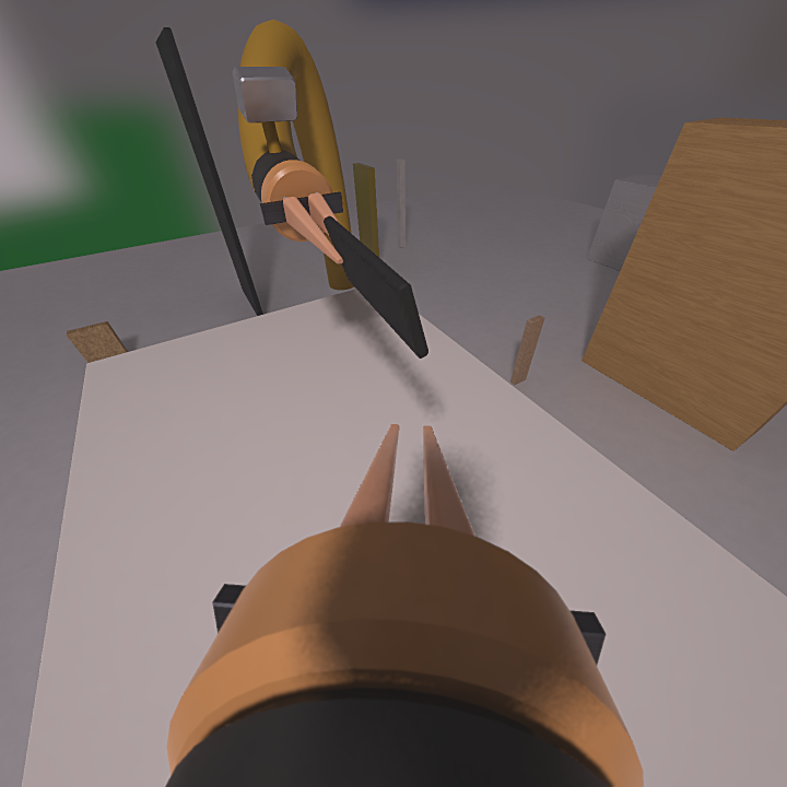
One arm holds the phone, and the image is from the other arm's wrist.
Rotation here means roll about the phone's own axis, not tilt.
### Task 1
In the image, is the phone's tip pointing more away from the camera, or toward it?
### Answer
toward
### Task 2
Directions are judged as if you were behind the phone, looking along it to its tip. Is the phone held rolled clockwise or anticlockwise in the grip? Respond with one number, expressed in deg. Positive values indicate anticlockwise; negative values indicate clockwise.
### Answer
-17
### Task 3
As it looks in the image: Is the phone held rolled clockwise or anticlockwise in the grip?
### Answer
anticlockwise
